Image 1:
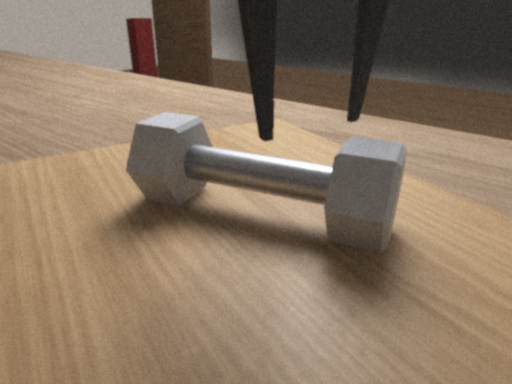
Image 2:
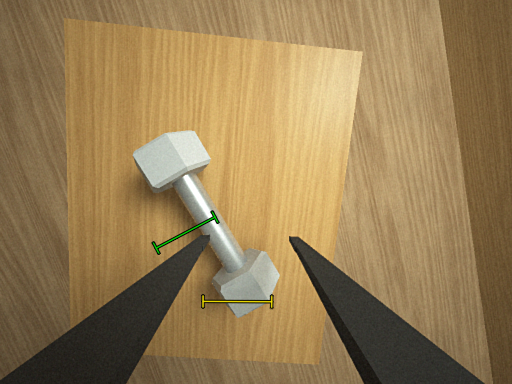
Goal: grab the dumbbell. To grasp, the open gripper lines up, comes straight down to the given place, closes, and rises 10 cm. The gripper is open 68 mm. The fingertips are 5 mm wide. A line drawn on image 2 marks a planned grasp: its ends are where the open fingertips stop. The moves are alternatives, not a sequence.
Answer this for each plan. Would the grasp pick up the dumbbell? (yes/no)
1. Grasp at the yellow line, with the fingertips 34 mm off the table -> no
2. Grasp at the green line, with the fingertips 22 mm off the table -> no
